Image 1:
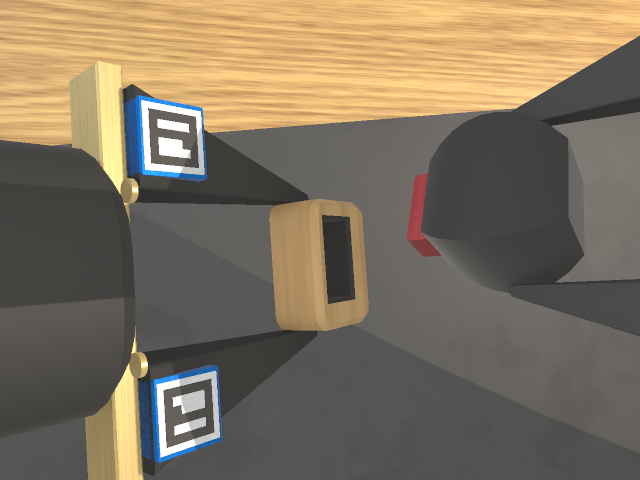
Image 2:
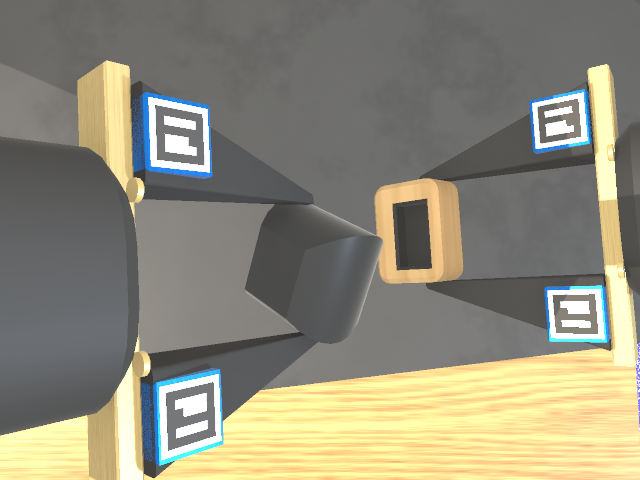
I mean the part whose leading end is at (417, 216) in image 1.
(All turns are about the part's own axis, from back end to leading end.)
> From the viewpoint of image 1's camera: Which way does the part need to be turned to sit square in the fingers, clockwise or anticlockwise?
anticlockwise
